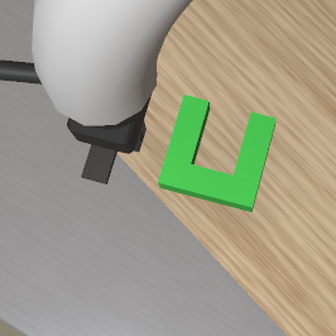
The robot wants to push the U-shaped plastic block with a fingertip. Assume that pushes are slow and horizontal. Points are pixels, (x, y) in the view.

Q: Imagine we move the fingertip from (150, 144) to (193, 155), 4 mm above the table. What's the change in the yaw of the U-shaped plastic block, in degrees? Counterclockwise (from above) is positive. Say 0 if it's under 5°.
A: 0

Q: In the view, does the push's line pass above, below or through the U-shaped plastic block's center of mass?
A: Through it
